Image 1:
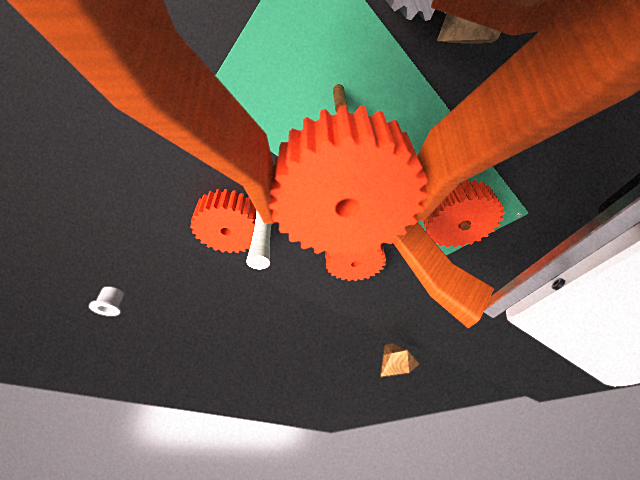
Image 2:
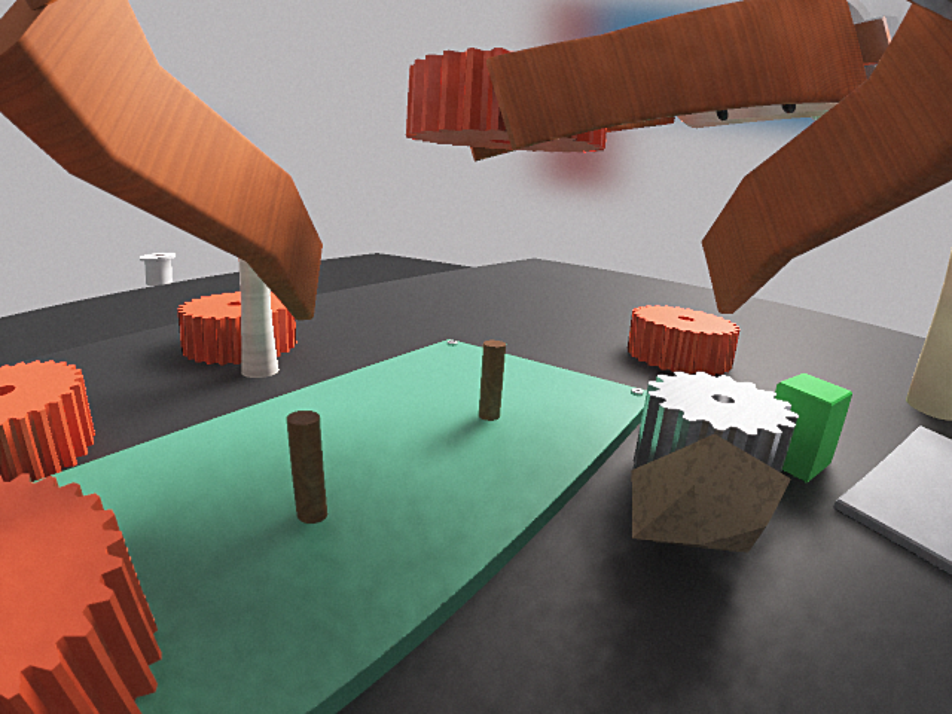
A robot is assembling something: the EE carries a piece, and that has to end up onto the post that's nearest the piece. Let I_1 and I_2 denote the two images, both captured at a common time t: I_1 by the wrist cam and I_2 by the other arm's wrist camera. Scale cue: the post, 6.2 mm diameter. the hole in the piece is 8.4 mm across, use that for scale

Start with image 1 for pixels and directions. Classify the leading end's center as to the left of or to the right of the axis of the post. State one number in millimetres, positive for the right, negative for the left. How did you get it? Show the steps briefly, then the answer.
Leading end at [343, 174], post at [341, 108]
Gap along the axis ≈ 53.1 mm
Pushed straight on, it lands at [334, 108]
Its miss has a component of 7.1 px to the left
Scale that way ≈ 2.09 px/mm
Offset = 7.1 / 2.09 = 3.4 mm
=> -3.4
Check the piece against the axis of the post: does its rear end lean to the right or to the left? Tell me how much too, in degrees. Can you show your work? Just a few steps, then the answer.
Leading end at [343, 174]
10 mm back along its center line: [345, 191]
If it were straight, that would be at [345, 191]
The difference has a component of 0.0 px to the left
At about 2.91 px/mm, that's 0.0 / 2.91 = 0.0 mm
Its rear end leans asin(0.0 / 10) = 0° that way
=> 0°
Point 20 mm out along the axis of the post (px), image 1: [344, 129]
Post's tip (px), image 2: [494, 343]
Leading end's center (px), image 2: [505, 141]
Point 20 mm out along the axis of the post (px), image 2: [499, 269]
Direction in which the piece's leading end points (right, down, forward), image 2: [-0.05, 0.95, 0.31]
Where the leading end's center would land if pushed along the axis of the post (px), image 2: [492, 339]
